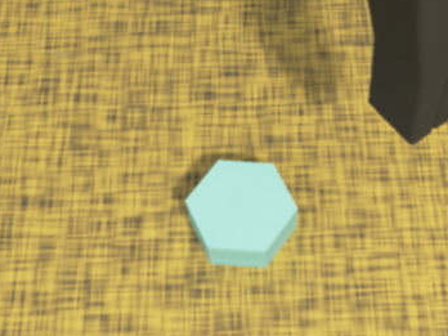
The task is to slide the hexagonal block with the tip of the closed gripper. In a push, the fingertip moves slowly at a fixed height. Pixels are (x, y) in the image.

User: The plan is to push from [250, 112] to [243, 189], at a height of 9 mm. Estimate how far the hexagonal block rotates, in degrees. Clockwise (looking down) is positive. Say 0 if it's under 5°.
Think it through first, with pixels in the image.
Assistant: In the image, it goes mostly down.
The center of mass is at [242, 213].
The push's line passes through the center of mass.
Pushing down, through the center of mass, slides it with almost no turn.
Answer: 0
